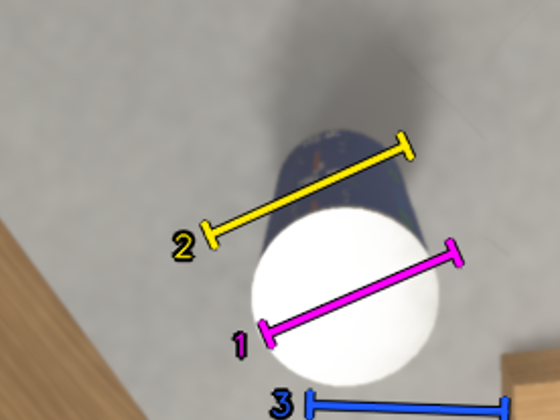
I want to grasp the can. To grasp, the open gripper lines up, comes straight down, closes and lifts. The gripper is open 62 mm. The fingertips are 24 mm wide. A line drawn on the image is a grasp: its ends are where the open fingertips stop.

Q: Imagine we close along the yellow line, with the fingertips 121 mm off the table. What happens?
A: It slips out as the fingers close.
